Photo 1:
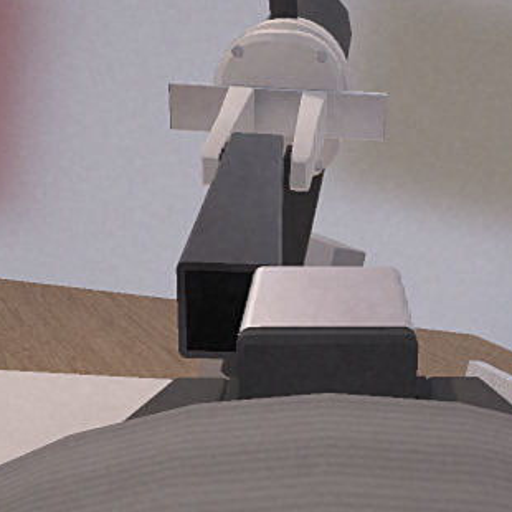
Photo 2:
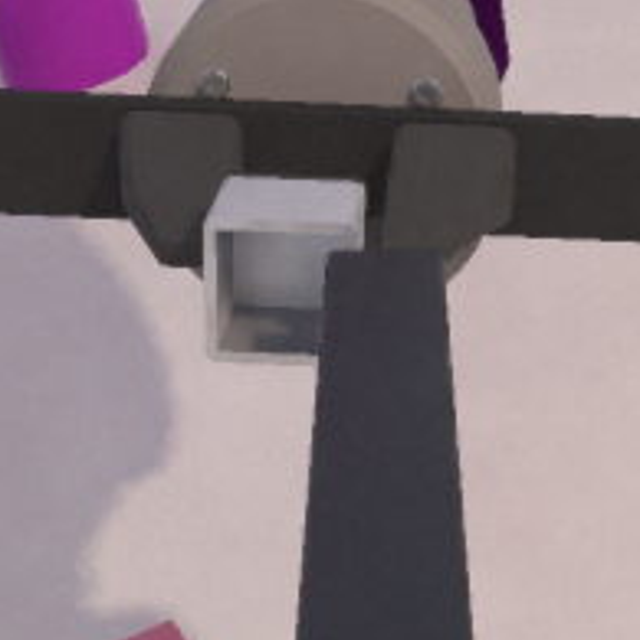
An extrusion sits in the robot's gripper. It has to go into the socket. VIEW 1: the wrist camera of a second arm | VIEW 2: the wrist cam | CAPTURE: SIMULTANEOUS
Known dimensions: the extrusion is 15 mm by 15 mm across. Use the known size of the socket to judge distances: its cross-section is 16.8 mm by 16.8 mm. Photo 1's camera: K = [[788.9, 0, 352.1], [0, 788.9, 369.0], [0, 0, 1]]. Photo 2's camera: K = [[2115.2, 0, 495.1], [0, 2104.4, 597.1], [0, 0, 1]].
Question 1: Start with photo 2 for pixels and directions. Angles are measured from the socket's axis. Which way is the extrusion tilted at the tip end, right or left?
Left

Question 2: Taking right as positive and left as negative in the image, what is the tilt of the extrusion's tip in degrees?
-3°

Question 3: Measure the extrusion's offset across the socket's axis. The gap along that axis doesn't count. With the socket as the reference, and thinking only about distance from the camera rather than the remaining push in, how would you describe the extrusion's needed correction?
Further from the camera

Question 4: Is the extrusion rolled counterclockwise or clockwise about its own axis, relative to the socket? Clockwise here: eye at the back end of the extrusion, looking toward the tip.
Counterclockwise
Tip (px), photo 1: [229, 312]
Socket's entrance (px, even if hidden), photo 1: [327, 334]
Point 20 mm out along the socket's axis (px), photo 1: [327, 286]
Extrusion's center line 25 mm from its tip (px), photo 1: [238, 261]
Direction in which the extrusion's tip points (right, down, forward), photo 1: [0.08, 0.42, -0.90]
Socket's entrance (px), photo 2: [279, 293]
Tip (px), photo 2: [386, 304]
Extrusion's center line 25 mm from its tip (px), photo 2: [386, 372]
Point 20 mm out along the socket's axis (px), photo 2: [264, 342]
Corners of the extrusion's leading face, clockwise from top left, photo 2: [325, 250], [443, 247], [445, 357], [331, 360]
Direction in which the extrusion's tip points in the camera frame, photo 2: [-0.05, -0.45, 0.89]
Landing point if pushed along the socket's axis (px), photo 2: [388, 291]
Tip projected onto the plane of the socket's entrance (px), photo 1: [224, 327]
